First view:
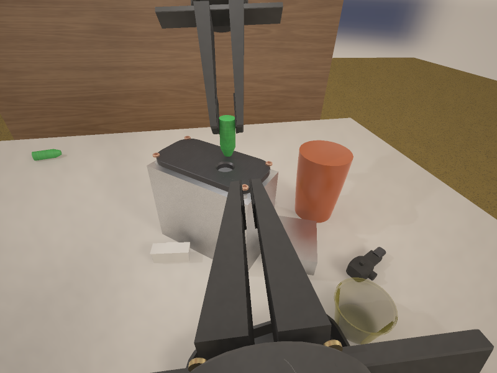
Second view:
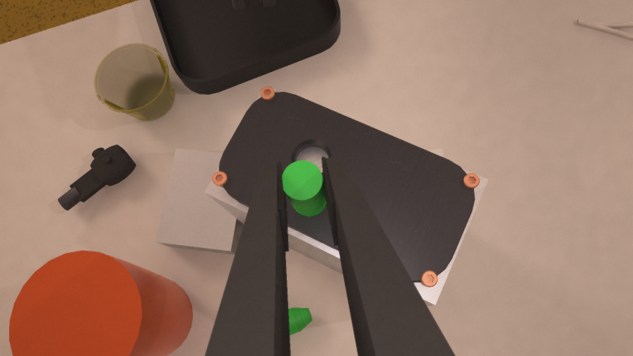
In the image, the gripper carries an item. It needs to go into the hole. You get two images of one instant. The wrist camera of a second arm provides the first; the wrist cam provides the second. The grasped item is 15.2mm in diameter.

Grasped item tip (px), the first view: [227, 154]
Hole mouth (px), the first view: [225, 166]
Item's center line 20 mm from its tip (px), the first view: [227, 136]
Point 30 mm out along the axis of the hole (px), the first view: [224, 137]
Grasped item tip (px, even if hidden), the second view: [311, 203]
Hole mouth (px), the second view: [311, 158]
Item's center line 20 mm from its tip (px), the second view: [306, 192]
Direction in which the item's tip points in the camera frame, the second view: [0.08, 0.27, 0.96]
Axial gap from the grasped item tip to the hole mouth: 1 mm
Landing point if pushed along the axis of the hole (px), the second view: [311, 204]
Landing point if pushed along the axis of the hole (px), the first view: [227, 155]

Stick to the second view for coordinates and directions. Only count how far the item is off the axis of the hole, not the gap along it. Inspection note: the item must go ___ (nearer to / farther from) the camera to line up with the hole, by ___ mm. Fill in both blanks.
Farther from, 20 mm

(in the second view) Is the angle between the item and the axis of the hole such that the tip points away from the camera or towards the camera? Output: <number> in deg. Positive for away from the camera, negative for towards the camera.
0

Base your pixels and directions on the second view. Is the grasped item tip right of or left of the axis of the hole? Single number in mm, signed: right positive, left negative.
-6

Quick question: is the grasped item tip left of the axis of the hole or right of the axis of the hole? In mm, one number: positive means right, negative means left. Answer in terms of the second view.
-6
